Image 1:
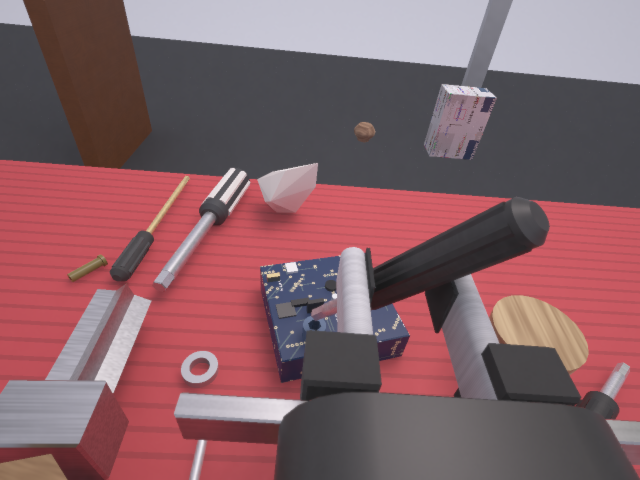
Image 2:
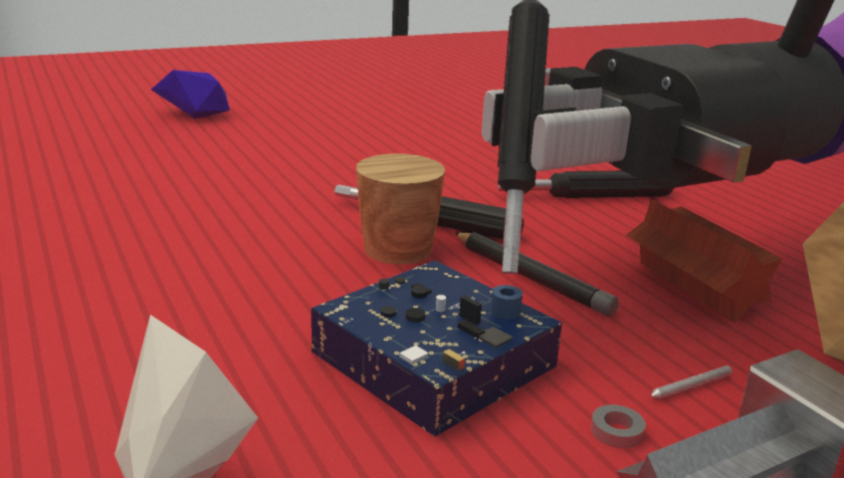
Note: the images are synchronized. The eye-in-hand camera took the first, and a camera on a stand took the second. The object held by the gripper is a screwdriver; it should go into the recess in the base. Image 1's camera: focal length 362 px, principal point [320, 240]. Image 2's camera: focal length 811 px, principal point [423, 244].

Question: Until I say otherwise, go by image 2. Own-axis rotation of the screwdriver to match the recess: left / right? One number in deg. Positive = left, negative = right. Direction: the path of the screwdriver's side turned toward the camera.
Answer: -17.3
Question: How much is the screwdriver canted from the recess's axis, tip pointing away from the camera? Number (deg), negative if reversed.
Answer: -34.6
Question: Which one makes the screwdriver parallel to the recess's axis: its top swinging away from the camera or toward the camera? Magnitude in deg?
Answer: 34.6° toward
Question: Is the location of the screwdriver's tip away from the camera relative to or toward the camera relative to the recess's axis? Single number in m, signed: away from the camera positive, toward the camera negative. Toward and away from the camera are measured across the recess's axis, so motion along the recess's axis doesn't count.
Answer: 0.0000
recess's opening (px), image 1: [314, 324]
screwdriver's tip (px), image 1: [315, 315]
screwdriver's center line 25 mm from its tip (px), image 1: [346, 301]
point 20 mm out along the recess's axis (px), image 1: [318, 298]
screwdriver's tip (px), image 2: [509, 273]
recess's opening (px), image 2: [507, 292]
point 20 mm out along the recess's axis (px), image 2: [512, 244]
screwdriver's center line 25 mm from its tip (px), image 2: [514, 209]
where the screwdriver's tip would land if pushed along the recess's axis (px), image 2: [507, 292]
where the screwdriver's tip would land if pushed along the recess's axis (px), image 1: [314, 325]
